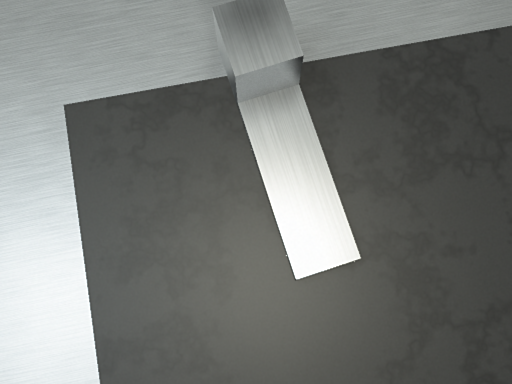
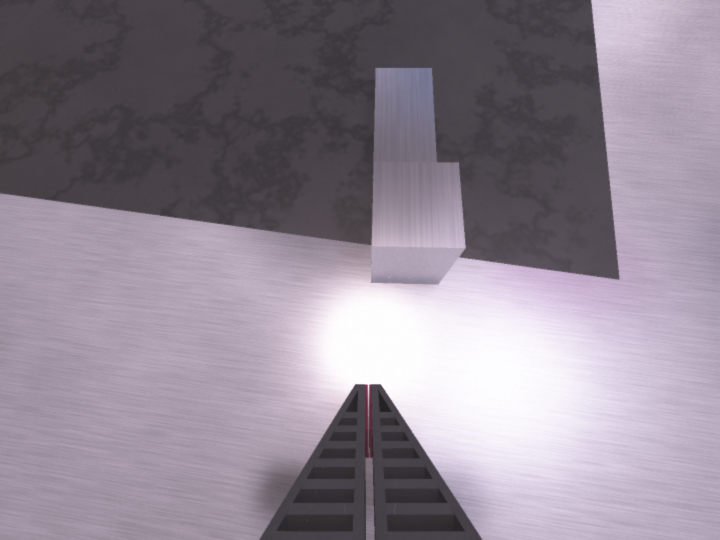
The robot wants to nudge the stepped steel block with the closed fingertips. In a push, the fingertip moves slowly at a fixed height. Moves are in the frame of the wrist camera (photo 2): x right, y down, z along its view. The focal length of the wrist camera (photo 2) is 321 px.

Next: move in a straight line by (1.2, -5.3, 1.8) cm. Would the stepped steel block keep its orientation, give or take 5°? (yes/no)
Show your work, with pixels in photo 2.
The push goes from (368, 396) to (393, 264).
In photo 2, it goes mostly up.
The center of mass is at (407, 191). Projected to the push's height, it's at (404, 202).
The push's line passes through the center of mass.
Pushing up, through the center of mass, slides it with almost no turn.
Answer: yes
